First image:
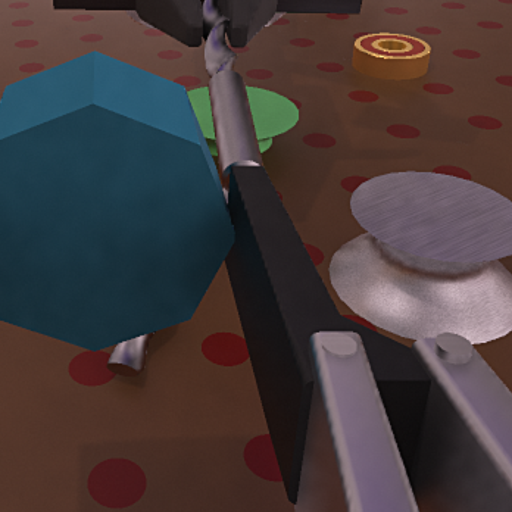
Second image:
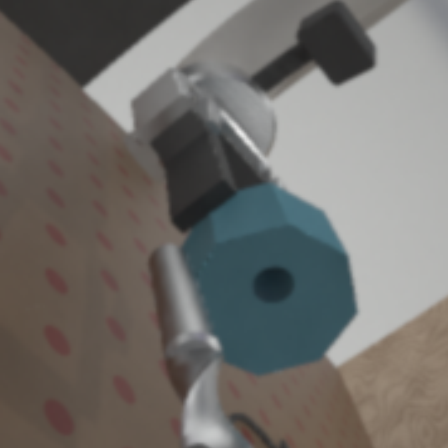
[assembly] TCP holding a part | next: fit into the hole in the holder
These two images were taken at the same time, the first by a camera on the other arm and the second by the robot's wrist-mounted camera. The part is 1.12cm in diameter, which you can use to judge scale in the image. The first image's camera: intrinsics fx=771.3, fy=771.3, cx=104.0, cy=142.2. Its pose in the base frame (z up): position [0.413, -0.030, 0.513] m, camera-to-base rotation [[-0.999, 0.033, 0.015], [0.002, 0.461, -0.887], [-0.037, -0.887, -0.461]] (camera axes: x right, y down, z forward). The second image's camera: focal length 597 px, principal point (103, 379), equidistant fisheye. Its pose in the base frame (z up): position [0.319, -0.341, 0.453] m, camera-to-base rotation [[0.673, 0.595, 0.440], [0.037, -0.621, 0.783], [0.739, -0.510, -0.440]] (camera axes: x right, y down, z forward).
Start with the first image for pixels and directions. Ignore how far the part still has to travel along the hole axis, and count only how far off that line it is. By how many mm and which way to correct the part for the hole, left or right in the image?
27.0 mm left
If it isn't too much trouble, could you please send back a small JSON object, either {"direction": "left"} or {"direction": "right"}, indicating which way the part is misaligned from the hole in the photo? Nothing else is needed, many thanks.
{"direction": "right"}
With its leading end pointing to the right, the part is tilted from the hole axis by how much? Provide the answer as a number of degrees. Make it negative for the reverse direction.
-4
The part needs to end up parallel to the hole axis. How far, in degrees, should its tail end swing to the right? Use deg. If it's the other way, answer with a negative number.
-4
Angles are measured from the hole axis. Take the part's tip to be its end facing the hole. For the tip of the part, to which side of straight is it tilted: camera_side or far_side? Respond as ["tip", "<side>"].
["tip", "far_side"]
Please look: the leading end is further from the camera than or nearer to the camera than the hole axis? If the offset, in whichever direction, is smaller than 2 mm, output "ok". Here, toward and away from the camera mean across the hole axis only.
further
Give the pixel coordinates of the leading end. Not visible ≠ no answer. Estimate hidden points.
(243, 180)
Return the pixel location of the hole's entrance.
(122, 148)
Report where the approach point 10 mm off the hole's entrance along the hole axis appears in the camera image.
(121, 130)
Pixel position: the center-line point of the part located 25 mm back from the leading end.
(234, 128)
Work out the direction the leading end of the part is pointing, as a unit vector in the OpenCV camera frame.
[-0.04, 0.54, -0.84]
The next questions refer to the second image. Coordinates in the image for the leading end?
(168, 262)
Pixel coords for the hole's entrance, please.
(273, 285)
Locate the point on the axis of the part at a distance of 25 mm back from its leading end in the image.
(179, 302)
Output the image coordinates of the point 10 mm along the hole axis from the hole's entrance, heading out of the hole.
(279, 303)
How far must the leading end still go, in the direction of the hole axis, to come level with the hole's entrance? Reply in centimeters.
1.17 cm
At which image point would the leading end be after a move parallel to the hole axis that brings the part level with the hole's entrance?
(167, 242)
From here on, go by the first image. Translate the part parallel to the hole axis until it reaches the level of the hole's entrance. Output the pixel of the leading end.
(251, 203)
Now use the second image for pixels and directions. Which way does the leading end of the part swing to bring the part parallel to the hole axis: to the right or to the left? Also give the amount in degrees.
6° right
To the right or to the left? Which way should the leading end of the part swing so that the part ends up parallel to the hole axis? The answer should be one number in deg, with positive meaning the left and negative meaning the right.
-6
